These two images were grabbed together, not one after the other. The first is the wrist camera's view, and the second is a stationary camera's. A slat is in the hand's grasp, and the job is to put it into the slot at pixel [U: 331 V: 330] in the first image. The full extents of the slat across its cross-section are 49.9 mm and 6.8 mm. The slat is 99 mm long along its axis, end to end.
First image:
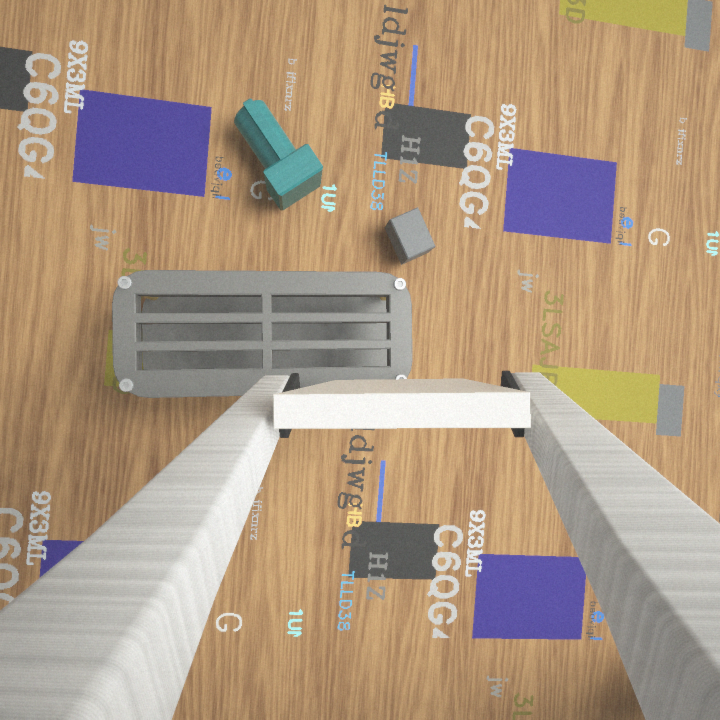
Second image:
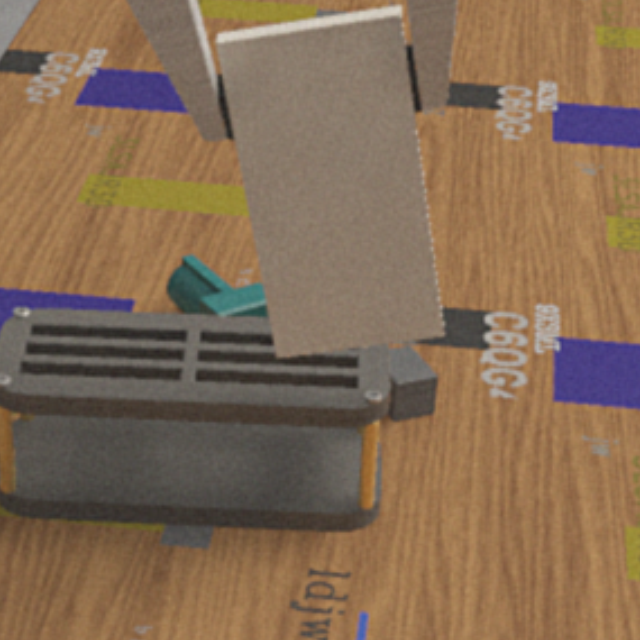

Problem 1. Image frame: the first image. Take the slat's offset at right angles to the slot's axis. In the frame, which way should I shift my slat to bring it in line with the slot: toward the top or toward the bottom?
top

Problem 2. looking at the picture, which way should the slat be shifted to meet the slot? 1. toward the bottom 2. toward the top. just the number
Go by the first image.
2

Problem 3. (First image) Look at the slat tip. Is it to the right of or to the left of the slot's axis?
Right

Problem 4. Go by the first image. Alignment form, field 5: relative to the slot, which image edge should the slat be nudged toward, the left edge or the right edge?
Left edge

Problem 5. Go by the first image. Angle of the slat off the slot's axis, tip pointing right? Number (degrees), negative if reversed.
11.4

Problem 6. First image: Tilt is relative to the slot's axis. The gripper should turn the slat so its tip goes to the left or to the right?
So the tip goes to the left.

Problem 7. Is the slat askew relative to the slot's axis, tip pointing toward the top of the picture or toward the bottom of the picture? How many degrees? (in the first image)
Down, 0.7 degrees

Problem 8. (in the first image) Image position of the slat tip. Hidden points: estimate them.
[398, 387]

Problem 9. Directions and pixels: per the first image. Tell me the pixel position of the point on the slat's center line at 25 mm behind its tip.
[398, 391]

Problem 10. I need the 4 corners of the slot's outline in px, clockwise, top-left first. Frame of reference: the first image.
[271, 322], [389, 321], [389, 339], [271, 340]

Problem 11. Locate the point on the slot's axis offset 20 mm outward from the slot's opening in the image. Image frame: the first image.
[334, 328]

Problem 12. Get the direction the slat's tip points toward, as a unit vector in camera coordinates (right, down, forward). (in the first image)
[0.08, 0.01, 1.00]

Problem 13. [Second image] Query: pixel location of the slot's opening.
[277, 358]

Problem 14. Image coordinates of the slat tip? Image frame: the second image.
[360, 341]

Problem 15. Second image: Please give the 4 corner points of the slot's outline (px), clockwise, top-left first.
[197, 348], [357, 355], [357, 367], [196, 360]

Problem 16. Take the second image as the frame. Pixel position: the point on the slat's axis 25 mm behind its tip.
[348, 267]

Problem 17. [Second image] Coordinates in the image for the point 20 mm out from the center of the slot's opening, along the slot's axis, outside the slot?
[279, 302]

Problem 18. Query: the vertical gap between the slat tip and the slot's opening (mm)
21.2 mm

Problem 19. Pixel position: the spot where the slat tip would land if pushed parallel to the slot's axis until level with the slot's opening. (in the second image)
[356, 401]

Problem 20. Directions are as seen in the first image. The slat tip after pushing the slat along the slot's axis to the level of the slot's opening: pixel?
[389, 385]

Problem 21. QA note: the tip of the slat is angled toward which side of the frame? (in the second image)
Right

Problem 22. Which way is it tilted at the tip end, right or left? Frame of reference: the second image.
right

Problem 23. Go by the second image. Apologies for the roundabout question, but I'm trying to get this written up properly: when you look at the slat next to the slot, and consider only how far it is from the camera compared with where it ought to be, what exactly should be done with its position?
Move it farther from the camera

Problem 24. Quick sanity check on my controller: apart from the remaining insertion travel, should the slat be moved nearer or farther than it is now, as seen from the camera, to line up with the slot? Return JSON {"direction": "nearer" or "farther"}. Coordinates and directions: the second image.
{"direction": "farther"}
